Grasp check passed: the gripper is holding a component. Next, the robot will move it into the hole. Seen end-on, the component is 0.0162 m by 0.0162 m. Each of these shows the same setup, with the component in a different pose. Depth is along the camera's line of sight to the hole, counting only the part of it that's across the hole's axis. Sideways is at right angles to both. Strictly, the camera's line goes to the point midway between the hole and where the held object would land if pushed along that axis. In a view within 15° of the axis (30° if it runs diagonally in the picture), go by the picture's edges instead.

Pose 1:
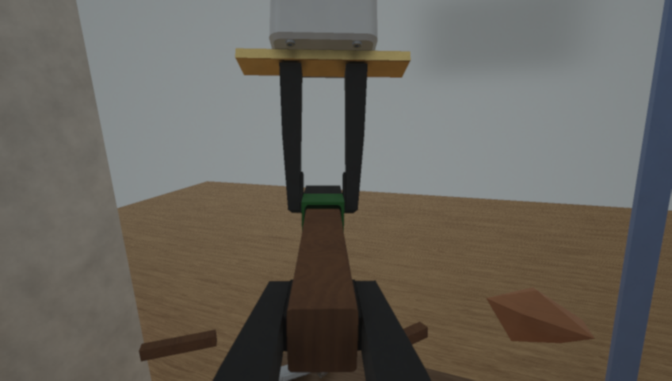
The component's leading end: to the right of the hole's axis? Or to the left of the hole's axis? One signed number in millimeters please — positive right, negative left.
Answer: 0.0
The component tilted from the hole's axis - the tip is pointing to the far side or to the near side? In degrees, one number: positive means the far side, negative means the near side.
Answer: 0

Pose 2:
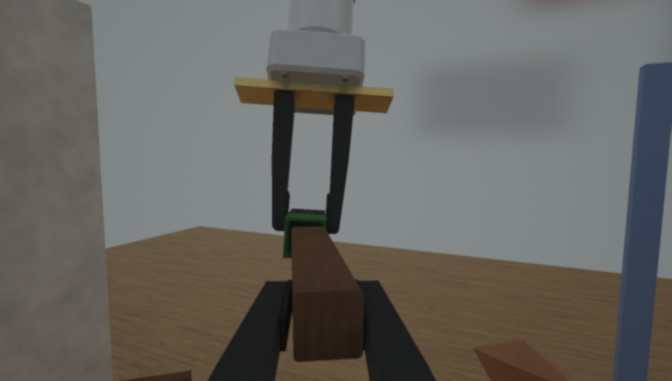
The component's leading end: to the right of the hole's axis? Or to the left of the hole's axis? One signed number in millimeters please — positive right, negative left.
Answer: 2.4
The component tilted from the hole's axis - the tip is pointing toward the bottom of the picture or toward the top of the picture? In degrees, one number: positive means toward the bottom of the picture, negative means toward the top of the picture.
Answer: 0

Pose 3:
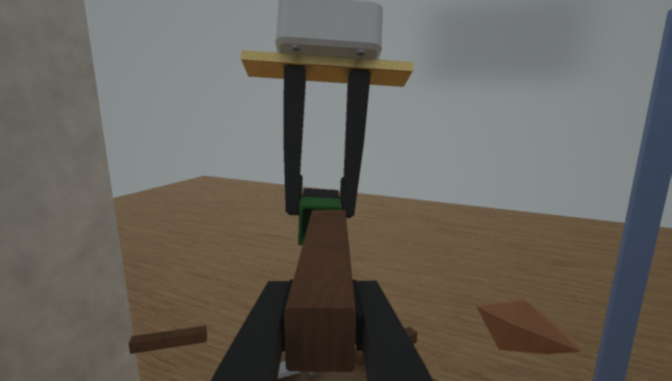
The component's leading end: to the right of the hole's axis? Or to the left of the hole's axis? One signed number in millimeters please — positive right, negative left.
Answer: 4.5
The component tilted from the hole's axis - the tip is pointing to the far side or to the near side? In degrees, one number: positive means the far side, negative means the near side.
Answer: 0

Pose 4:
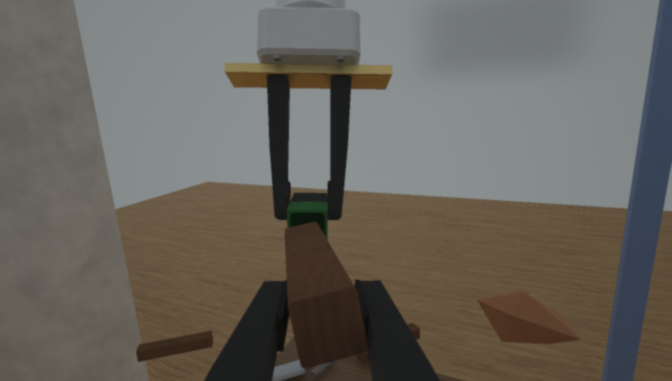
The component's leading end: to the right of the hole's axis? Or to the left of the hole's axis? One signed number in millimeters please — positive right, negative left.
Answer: -0.9
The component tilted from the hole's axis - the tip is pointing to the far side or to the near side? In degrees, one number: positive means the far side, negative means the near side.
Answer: 8

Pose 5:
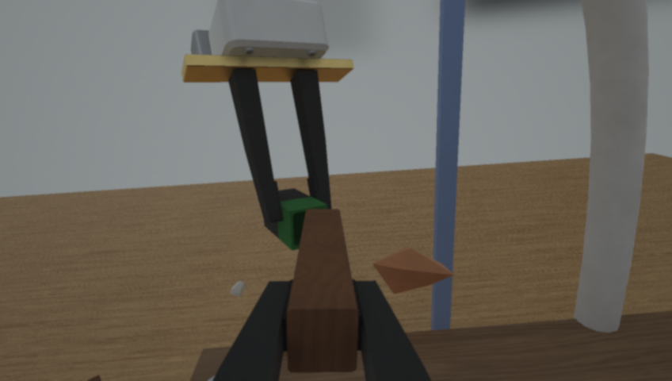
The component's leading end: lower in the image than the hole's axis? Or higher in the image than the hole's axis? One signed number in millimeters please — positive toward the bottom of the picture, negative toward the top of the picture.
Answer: -4.3
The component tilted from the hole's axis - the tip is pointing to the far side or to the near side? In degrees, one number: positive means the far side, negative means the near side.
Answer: 23

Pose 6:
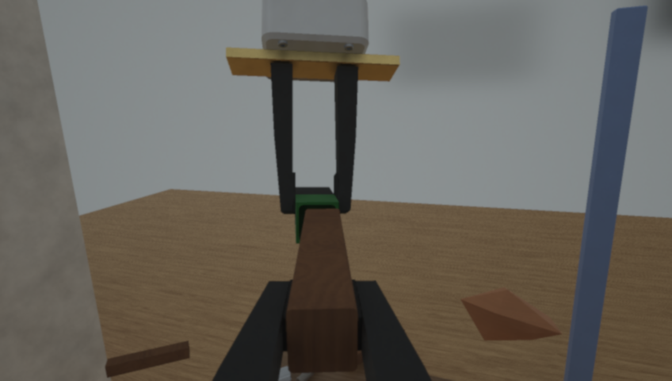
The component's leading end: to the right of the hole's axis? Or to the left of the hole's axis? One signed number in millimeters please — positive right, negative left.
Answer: 2.3

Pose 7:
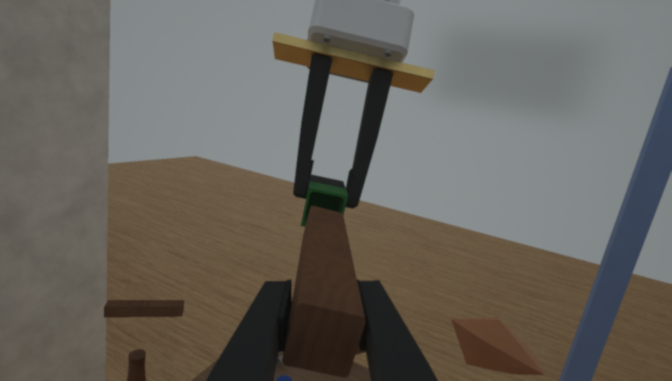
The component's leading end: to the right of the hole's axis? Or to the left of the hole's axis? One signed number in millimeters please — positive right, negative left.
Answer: -0.5
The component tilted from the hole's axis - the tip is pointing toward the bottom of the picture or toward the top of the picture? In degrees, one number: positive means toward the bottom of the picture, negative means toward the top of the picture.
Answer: 0

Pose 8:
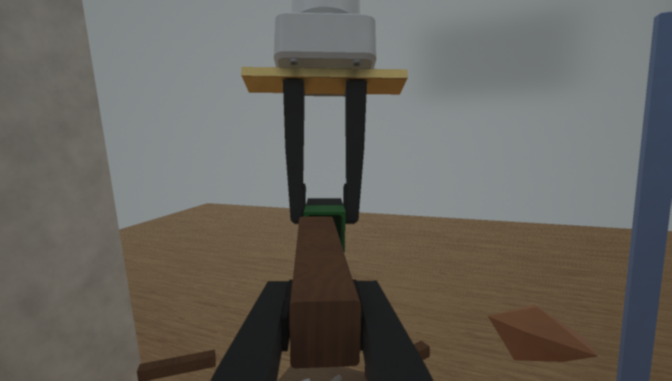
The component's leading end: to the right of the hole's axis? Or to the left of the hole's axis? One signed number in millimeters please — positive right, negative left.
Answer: -4.1
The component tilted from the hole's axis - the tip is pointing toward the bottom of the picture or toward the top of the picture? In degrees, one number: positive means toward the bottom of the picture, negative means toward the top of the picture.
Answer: 0
